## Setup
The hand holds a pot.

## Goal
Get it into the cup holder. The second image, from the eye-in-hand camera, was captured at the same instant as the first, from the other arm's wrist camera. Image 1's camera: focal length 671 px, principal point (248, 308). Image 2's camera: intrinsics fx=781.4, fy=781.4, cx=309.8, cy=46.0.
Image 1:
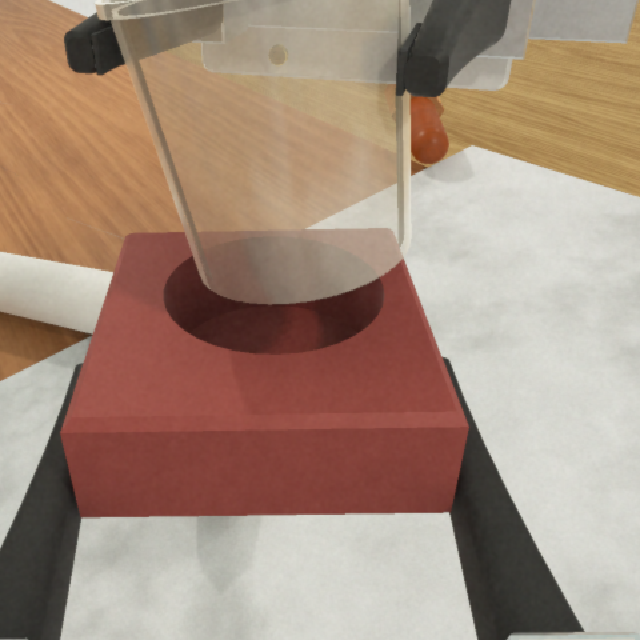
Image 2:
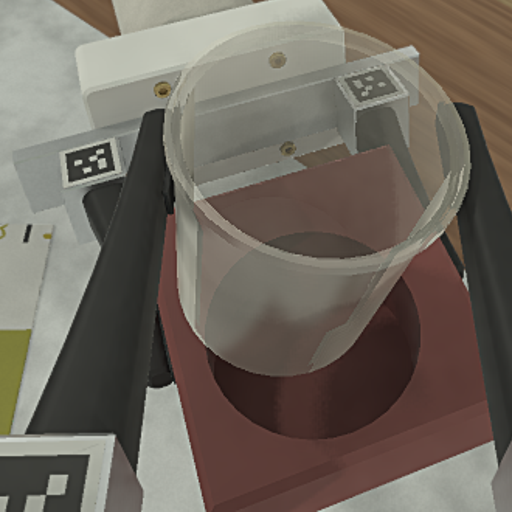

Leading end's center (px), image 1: (302, 248)
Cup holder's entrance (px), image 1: (273, 287)
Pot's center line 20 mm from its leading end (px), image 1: (283, 140)
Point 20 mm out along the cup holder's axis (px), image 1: (272, 193)
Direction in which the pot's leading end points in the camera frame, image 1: [0.20, 0.85, 0.49]
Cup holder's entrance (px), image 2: (312, 325)
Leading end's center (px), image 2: (276, 278)
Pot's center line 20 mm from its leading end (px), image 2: (293, 221)
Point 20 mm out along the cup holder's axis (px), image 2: (311, 275)
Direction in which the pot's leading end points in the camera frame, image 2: [-0.18, 0.70, 0.69]
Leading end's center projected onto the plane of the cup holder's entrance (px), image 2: (278, 307)
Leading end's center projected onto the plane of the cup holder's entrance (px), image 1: (301, 303)
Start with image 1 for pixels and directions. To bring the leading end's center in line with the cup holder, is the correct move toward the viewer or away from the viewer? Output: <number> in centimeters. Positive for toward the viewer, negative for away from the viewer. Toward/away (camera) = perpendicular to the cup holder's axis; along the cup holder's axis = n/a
-0.58
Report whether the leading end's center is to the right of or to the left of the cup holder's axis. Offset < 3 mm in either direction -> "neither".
Right
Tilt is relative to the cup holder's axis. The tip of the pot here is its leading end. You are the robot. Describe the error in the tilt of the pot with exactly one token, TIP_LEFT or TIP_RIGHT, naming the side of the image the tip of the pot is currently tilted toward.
TIP_RIGHT
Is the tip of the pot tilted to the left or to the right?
The tip is tilted to the right.
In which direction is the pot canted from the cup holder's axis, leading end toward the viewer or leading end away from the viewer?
Toward
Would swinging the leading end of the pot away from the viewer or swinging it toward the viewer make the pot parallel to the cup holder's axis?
Away
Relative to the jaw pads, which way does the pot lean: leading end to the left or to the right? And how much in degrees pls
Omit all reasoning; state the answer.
11 degrees right
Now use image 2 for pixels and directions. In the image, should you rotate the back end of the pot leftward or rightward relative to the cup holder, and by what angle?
Leftward, 11°
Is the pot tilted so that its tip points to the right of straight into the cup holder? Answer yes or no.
no
